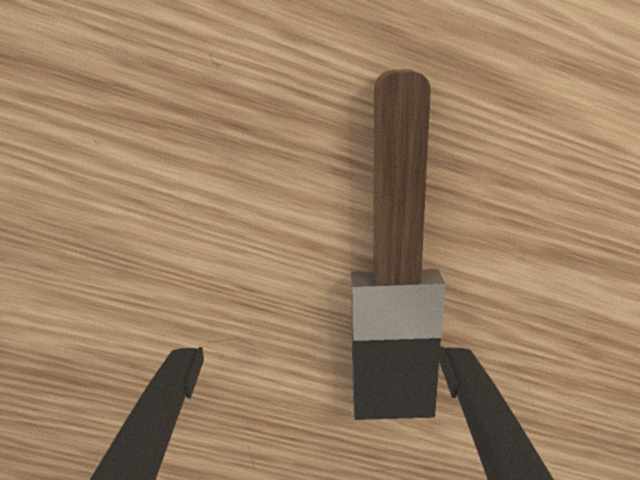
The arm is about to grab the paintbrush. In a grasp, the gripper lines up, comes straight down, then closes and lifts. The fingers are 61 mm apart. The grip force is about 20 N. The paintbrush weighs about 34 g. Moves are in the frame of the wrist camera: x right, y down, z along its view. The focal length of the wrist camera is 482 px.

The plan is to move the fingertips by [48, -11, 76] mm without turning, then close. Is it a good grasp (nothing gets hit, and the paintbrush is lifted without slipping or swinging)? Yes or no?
No
